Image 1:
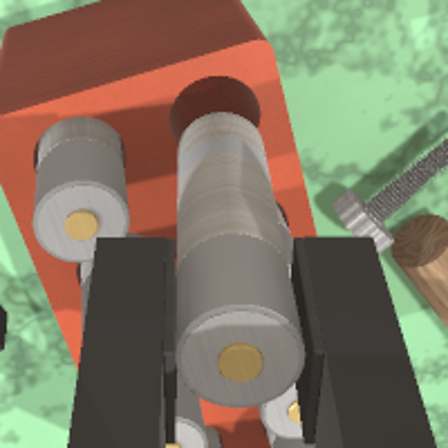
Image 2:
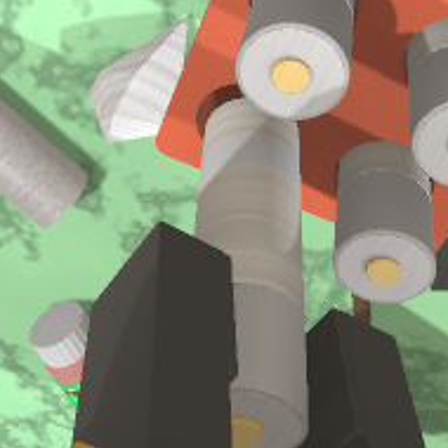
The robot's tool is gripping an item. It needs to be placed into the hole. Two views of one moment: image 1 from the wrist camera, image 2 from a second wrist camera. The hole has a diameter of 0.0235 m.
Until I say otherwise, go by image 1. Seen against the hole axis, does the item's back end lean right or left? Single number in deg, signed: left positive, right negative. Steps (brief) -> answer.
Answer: Tip at [220, 150]
50 mm back along its center line: [232, 279]
If it were straight, that would be at [269, 279]
The difference has a component of 34.2 px left
At about 5.41 px/mm, that's 34.2 / 5.41 = 6.3 mm
Its back end leans asin(6.3 / 50) = 7° that way, so its tip points right
Answer: +7

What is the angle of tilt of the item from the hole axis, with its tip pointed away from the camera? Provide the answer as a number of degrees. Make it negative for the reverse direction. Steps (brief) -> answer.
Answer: Tip at [220, 150]
50 mm back along its center line: [232, 279]
If it were straight, that would be at [269, 279]
The difference has a component of 10.8 px towards the camera
At about 4.38 px/mm, that's 10.8 / 4.38 = 2.5 mm
Its back end leans asin(2.5 / 50) = 3° that way, so its tip points away from the camera
Answer: +3

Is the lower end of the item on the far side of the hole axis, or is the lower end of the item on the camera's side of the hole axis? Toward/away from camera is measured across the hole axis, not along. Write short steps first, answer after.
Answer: Image 1: tip at [220, 150], hole at [215, 118]
Image 2: tip at [251, 133], hole at [244, 125]
Let g be the gap along the axis, d the offset away from image 1's camera, and s the offset to the right in image 1
s ≈ -1.5 mm
In image 1 it looks 7.8 mm out along the axis: 0.47 g + 0.88 d + 0.01 s = 7.8
In image 2 it looks 1.3 mm out along the axis: 0.59 g - 0.8 d - 0.07 s = 1.3
Solving: g = 8.2 mm, d = 4.5 mm
Answer: far side
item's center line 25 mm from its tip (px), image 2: [248, 214]
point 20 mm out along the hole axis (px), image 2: [231, 178]
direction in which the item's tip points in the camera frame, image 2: [0.09, -0.59, 0.80]
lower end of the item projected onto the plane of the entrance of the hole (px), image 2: [256, 112]
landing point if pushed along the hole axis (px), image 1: [215, 135]

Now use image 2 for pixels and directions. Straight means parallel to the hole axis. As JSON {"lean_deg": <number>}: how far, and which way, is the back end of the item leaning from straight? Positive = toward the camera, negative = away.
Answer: {"lean_deg": -4}

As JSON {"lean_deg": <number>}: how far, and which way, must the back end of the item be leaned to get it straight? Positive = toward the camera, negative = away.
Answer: {"lean_deg": 4}
